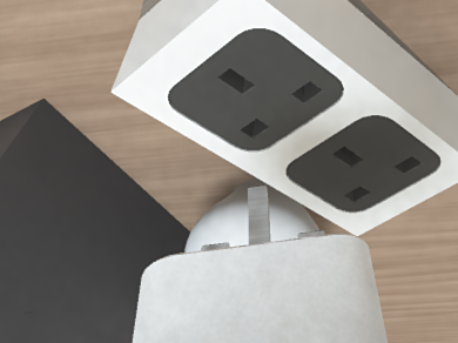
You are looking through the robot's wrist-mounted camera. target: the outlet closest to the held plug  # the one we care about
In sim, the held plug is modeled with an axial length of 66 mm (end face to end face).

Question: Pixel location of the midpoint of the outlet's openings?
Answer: [256, 95]
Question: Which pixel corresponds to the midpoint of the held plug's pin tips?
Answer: [261, 217]
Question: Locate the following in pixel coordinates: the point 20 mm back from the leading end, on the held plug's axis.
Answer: [264, 308]
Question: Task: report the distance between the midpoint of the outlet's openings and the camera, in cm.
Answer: 16.5 cm
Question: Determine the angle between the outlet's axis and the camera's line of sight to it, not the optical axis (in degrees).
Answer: 46.6°
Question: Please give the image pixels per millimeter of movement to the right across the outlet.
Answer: 3.5
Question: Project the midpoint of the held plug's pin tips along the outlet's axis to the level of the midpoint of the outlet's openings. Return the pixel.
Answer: [271, 86]
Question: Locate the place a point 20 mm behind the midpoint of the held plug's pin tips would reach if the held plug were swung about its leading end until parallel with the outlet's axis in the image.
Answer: [253, 310]
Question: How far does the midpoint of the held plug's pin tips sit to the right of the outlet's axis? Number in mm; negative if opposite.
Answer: 4
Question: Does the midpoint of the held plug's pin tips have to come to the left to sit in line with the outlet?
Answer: Yes
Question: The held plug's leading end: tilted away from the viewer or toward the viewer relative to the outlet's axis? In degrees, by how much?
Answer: Away, 1.9°
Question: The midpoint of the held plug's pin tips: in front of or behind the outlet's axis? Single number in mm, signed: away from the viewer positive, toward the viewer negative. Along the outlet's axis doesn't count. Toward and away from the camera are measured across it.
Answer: -4
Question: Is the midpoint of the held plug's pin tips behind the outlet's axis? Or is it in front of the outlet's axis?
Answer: In front
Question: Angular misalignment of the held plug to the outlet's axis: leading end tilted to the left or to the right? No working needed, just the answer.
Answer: Left
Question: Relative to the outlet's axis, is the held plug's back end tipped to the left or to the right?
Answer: Right
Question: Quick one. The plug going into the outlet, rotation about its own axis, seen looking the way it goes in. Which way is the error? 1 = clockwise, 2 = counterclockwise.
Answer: 1
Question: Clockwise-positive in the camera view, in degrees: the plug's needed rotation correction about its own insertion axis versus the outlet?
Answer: -42.9°
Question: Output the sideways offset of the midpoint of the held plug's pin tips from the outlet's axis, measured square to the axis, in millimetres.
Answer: 6 mm
